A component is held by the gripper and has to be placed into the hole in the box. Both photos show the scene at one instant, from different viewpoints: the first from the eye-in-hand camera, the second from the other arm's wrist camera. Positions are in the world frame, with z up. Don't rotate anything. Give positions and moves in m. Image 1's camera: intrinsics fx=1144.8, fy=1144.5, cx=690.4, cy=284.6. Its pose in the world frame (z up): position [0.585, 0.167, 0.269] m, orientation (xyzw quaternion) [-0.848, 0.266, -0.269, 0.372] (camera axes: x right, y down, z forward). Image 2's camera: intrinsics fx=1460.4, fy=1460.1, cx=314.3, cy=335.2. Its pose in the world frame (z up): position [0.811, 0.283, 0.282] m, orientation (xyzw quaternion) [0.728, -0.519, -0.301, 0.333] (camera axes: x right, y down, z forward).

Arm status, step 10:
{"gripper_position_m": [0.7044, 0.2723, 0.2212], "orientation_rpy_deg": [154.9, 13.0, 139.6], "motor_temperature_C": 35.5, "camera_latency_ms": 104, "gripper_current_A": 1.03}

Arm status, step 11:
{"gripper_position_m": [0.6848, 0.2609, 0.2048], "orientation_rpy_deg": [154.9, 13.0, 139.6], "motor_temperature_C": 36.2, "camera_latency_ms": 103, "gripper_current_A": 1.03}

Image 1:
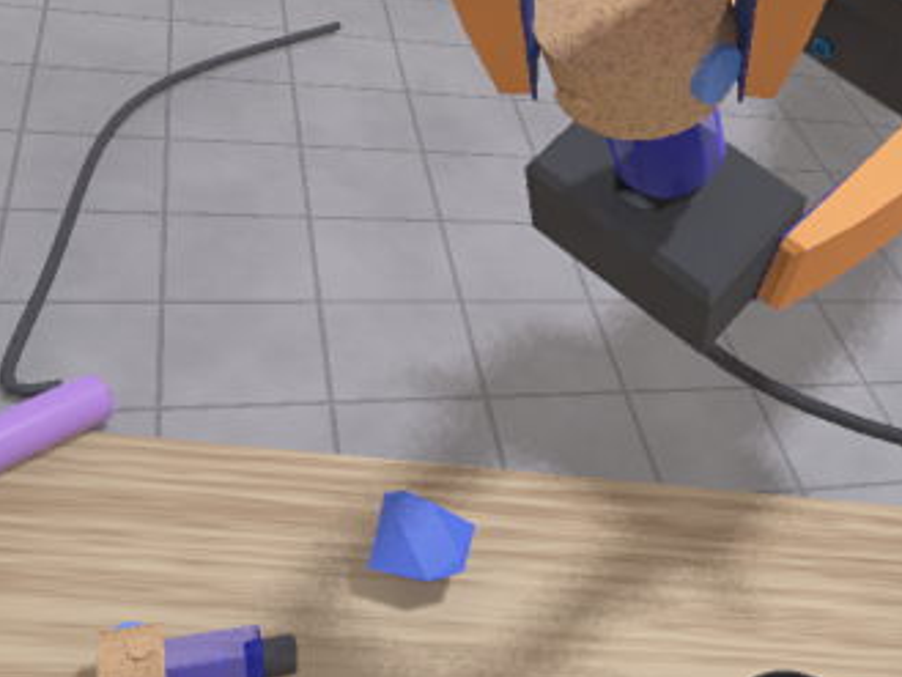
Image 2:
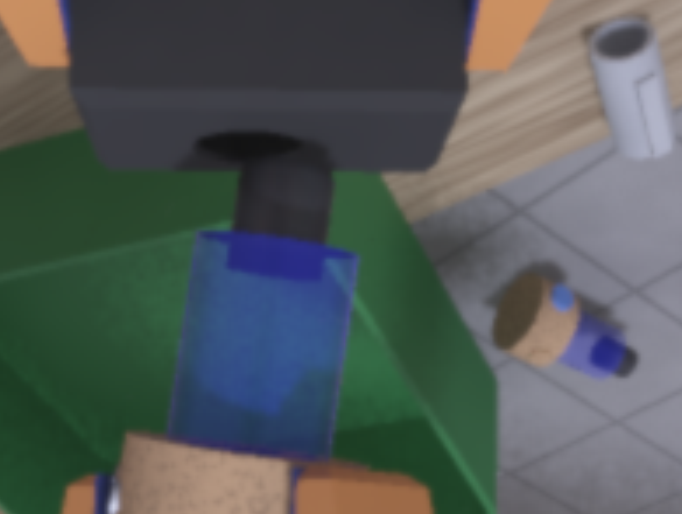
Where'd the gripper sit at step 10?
[0.7044, 0.2723, 0.2212]
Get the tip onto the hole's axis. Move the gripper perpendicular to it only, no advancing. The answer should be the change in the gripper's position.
[-0.0024, 0.0036, -0.0003]
